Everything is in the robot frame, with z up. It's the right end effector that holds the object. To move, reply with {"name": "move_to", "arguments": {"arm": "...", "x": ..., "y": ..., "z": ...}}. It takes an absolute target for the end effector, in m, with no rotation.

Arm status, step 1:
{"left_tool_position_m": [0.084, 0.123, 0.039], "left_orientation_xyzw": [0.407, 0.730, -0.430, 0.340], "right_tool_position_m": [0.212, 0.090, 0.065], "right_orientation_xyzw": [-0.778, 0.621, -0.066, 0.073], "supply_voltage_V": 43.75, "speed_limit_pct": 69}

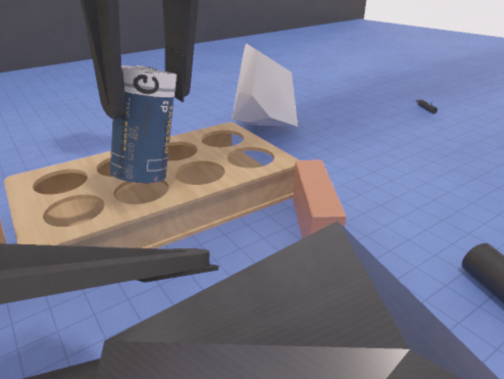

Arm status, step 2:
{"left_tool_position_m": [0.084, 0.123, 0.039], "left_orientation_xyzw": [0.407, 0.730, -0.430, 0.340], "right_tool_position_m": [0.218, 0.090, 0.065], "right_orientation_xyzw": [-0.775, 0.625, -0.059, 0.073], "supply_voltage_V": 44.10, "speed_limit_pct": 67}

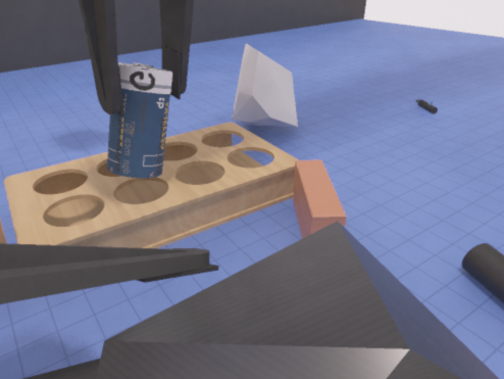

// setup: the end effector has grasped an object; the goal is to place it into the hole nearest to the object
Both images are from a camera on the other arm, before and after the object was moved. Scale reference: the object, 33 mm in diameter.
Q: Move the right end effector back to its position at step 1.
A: {"name": "move_to", "arguments": {"arm": "right", "x": 0.212, "y": 0.090, "z": 0.065}}

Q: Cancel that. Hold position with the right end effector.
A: {"name": "move_to", "arguments": {"arm": "right", "x": 0.218, "y": 0.090, "z": 0.065}}
